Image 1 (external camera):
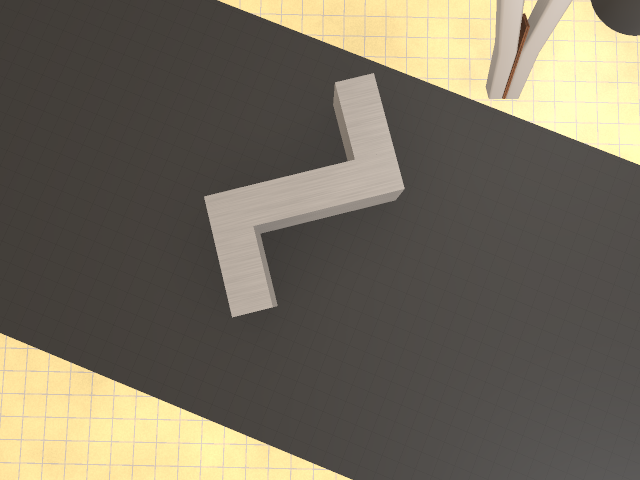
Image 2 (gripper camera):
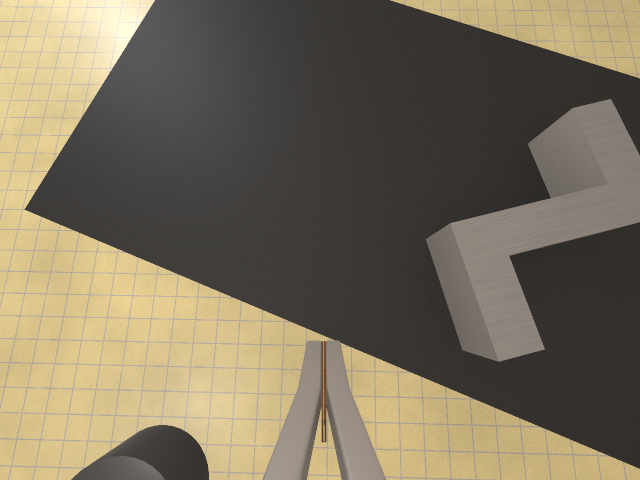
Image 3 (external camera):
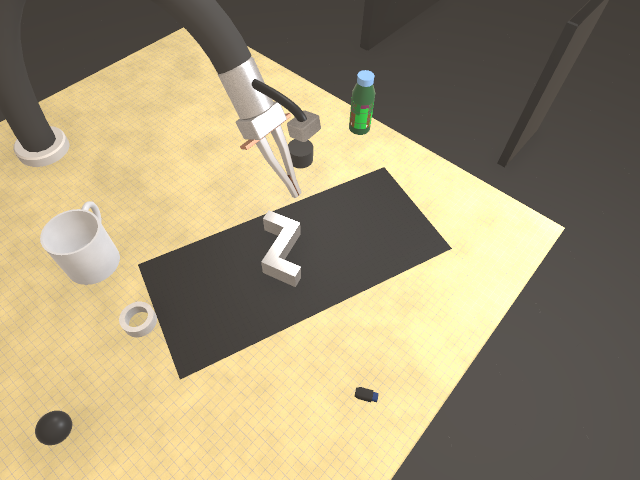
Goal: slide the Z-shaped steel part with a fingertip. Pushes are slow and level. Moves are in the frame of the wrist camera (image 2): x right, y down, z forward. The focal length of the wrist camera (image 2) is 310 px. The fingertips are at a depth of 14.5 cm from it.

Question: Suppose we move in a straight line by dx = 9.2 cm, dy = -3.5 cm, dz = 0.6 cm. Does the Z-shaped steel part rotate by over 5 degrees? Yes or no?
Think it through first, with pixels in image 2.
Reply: The push goes from (323, 350) to (512, 273).
In image 2, it goes mostly right.
The center of mass is at (534, 228). Projected to the push's height, it's at (526, 231).
The push's line passes below the center of mass.
Pushing right, below the center of mass, turns it counterclockwise.
Answer: Yes
